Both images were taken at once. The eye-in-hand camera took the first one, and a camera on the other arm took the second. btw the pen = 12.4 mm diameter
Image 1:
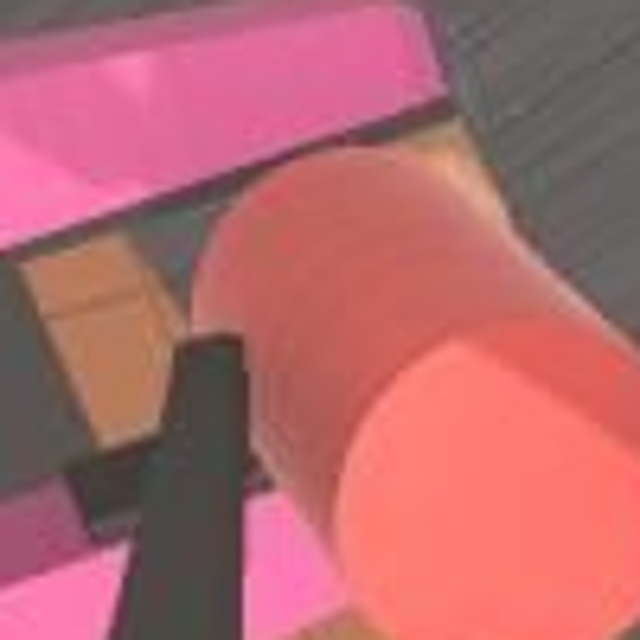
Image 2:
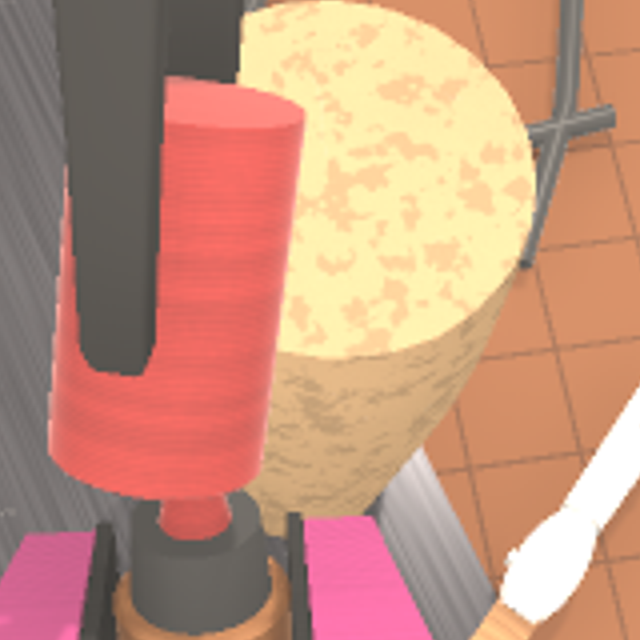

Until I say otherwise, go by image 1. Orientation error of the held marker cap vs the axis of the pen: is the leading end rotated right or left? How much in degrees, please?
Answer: Left, 13°
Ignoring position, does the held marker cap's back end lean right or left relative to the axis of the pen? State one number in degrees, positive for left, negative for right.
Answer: -13
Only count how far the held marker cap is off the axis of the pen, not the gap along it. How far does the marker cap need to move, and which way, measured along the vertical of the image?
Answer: 2 mm toward the bottom
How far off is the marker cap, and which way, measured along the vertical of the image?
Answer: 2 mm toward the top
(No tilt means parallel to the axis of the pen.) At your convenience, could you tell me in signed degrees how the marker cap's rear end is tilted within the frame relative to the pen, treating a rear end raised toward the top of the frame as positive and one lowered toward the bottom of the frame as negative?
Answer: -6°
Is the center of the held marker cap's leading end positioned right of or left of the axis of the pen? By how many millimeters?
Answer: Left, 3 mm
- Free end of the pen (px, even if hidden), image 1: [401, 315]
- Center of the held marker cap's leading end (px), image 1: [347, 298]
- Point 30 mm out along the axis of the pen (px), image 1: [448, 465]
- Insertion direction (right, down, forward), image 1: [-0.01, -0.11, 0.99]
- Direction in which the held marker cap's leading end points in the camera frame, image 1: [-0.23, -0.21, 0.95]
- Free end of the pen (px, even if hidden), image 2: [190, 468]
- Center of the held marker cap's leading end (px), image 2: [155, 455]
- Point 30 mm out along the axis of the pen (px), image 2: [159, 127]
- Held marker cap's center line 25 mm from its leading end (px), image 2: [185, 148]
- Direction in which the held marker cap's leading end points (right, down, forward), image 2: [-0.13, 0.91, 0.39]
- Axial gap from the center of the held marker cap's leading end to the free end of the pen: 3 mm
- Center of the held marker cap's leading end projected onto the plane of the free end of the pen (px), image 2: [159, 488]
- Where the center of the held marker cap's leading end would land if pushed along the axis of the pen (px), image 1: [343, 285]
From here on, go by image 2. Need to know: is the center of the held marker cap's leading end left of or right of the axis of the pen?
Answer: Left
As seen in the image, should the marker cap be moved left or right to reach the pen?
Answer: Right
